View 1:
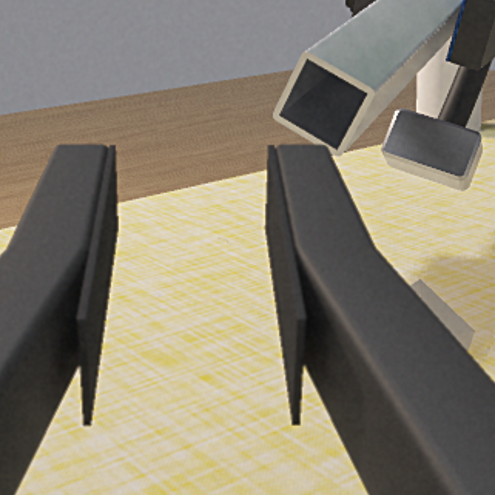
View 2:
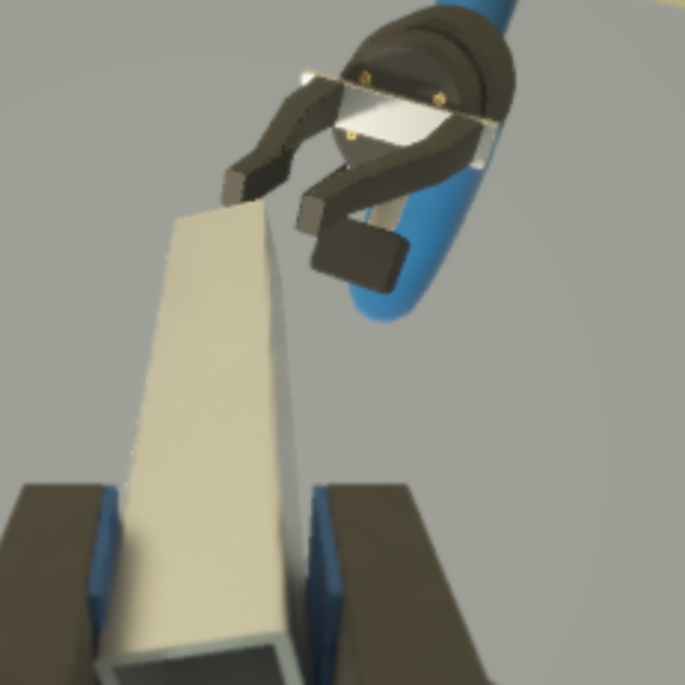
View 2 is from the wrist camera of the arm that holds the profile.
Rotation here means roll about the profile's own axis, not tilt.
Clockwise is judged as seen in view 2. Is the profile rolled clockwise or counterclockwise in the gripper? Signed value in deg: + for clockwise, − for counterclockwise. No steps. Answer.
-14

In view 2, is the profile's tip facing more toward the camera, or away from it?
away

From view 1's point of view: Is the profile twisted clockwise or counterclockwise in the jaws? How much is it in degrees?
clockwise, 14 degrees
